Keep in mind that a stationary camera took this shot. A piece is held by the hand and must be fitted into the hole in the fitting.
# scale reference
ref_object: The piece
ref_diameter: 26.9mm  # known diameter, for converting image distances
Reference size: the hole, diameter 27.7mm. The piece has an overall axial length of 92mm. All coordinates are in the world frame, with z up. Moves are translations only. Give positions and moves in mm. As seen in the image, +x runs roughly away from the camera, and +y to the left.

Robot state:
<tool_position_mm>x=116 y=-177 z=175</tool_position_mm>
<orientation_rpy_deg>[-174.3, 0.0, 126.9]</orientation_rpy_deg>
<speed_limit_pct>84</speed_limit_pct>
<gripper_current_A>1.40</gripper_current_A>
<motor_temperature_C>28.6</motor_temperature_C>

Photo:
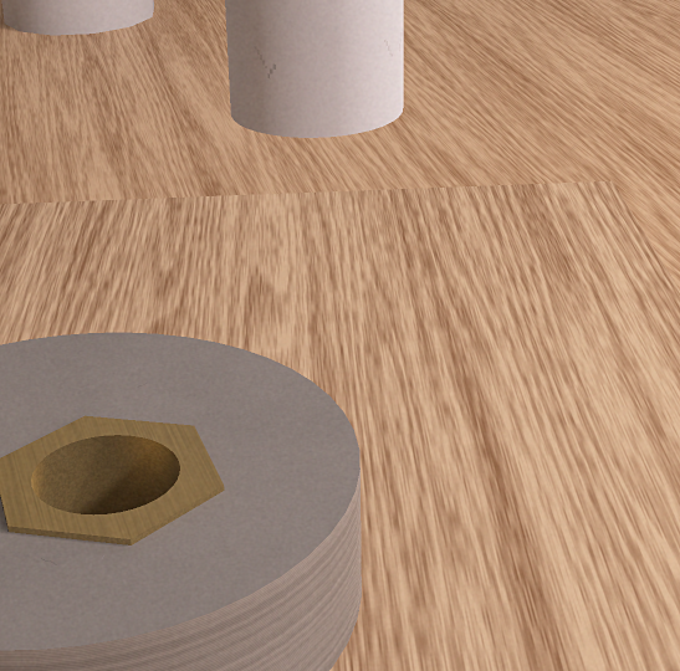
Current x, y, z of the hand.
x=116 y=-177 z=175
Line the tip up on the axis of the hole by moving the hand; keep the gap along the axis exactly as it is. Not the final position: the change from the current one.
x=18 y=38 z=0
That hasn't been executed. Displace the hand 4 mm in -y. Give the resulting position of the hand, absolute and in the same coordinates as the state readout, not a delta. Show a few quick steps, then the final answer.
Now at x=116 y=-177 z=175
Move by x=0 y=-4 z=0
x: 116 + 0 = 116
y: -177 - 4 = -181
z: 175 + 0 = 175
=> x=116 y=-181 z=175
